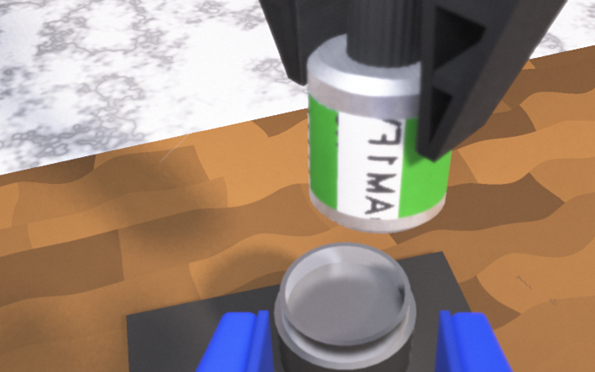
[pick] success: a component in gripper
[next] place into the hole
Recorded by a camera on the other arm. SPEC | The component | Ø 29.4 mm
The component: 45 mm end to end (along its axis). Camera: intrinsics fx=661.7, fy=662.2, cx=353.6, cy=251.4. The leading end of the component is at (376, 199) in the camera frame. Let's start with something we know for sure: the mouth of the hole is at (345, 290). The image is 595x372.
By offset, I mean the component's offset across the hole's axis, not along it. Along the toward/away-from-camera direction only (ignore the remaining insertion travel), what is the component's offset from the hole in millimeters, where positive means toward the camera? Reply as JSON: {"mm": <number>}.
{"mm": 1.4}

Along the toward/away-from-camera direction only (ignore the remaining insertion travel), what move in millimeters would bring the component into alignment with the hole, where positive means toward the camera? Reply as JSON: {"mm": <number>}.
{"mm": -1.4}

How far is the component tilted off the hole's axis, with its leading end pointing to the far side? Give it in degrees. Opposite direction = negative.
-11.4

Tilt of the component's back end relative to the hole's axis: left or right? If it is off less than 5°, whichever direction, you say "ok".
ok
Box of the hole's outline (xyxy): [285, 246, 404, 340]
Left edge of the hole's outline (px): (285, 289)
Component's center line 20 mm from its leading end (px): (381, 114)
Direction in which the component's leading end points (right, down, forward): [-0.03, 0.80, 0.60]
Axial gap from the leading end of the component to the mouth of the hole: 33.8 mm
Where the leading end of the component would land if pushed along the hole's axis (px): (372, 295)
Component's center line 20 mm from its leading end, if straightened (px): (380, 125)
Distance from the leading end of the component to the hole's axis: 7.2 mm
